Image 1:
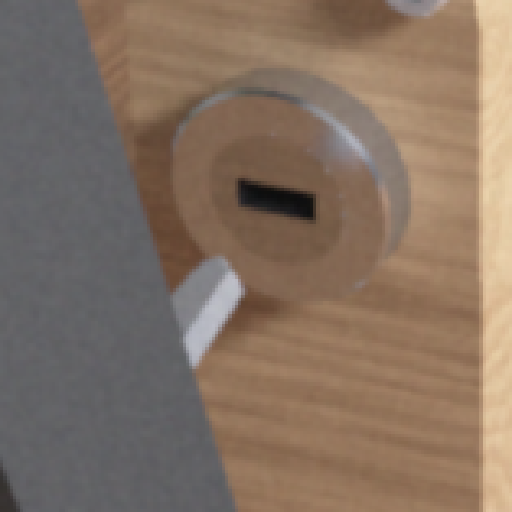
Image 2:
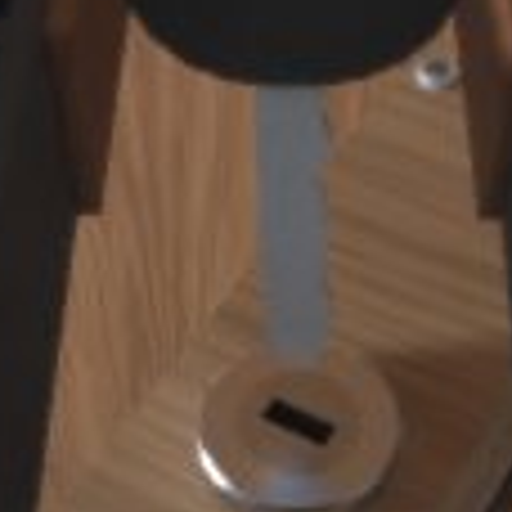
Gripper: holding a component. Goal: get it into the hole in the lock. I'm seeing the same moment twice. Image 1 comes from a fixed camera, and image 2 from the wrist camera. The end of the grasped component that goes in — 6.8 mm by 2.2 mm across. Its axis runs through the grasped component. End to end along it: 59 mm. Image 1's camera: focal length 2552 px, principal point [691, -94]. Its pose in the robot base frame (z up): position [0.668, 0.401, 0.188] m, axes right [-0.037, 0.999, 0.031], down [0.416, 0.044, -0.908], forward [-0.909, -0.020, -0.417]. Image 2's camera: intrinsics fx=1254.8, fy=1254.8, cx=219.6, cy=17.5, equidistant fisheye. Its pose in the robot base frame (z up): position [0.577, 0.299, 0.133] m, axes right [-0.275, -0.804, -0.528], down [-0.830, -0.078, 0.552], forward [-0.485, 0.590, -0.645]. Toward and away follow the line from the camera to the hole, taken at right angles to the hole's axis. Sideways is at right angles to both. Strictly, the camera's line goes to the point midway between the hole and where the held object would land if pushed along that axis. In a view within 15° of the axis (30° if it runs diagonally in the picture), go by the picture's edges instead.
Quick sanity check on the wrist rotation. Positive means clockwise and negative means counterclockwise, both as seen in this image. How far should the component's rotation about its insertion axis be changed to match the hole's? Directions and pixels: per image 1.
29°

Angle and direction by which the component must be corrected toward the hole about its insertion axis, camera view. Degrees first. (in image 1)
29° clockwise

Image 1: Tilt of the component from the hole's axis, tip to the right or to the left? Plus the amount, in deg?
6° left

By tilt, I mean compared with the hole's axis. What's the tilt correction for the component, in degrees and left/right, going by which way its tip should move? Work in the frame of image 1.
6° right
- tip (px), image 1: [219, 269]
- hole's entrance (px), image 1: [276, 200]
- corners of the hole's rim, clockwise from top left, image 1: [236, 177], [316, 193], [317, 223], [237, 206]
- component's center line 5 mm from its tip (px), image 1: [194, 306]
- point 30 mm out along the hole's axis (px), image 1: [95, 393]
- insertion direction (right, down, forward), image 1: [0.31, -0.39, 0.87]
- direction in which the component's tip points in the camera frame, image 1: [0.25, -0.48, 0.84]
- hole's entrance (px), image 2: [298, 422]
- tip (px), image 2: [302, 358]
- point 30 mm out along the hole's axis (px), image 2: [300, 229]
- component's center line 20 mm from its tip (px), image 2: [299, 201]
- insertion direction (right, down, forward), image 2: [0.04, 0.78, 0.63]
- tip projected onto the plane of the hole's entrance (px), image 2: [301, 417]
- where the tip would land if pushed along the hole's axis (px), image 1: [277, 206]
